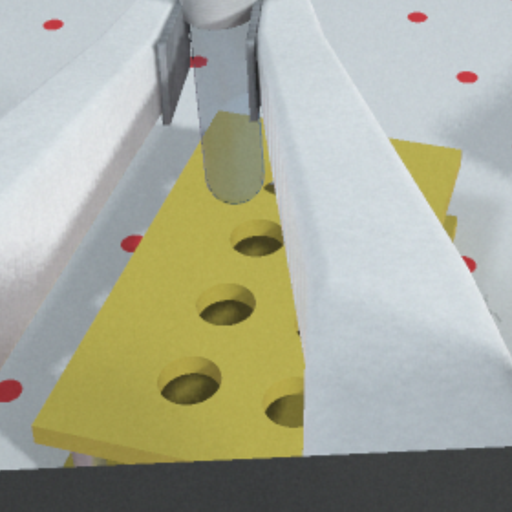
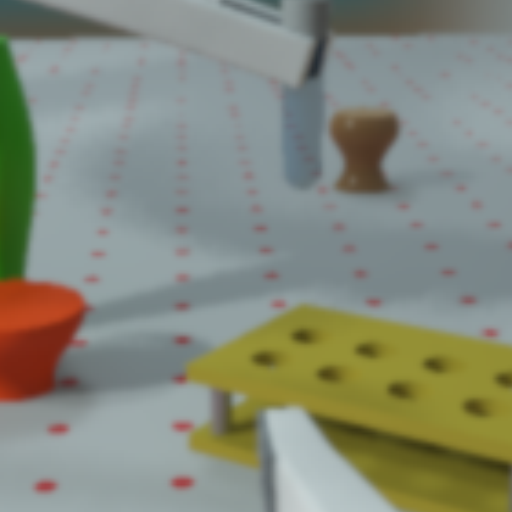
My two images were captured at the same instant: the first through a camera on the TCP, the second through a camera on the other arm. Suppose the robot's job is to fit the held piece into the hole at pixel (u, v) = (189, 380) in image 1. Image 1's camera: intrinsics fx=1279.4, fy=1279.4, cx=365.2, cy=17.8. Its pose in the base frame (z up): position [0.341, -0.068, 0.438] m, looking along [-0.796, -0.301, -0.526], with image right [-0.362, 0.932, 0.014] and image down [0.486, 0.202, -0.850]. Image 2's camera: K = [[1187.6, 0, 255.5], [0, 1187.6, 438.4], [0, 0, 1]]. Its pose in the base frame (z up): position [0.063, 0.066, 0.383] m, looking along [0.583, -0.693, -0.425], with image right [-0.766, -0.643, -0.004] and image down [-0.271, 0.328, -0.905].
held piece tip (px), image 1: (237, 197)
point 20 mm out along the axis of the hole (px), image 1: (181, 283)
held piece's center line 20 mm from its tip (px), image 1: (226, 78)
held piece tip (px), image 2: (302, 188)
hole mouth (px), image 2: (311, 336)
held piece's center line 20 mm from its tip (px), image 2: (304, 91)
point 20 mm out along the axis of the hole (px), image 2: (312, 252)
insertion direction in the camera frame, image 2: [0.00, 0.91, 0.42]
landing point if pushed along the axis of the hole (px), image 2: (299, 348)
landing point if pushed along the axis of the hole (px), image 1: (246, 381)
